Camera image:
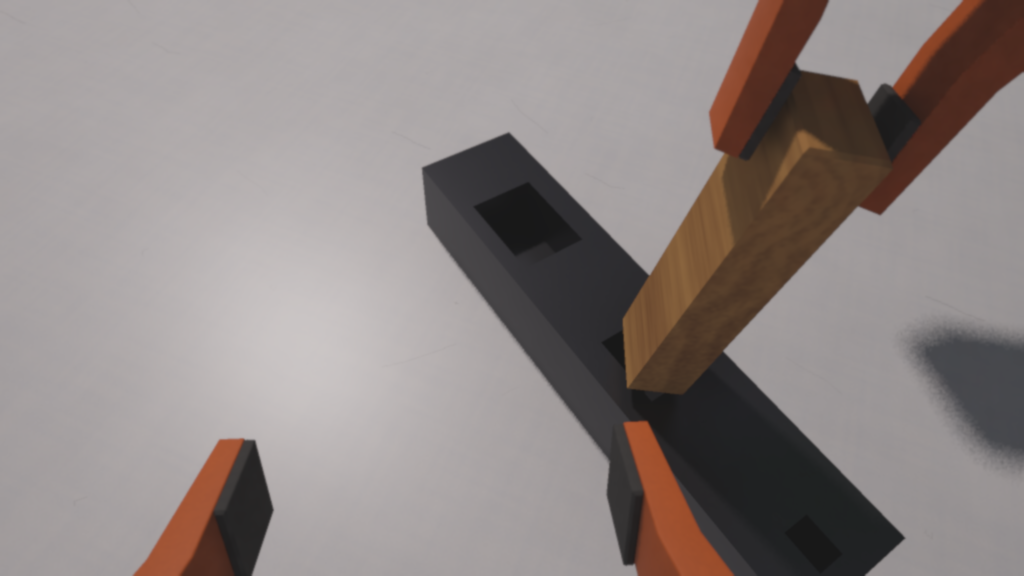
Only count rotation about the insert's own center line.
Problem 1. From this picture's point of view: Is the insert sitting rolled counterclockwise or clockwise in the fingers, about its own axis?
Counterclockwise

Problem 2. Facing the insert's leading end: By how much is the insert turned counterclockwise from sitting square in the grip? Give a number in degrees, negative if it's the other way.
-14

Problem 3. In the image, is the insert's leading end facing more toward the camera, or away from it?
Away
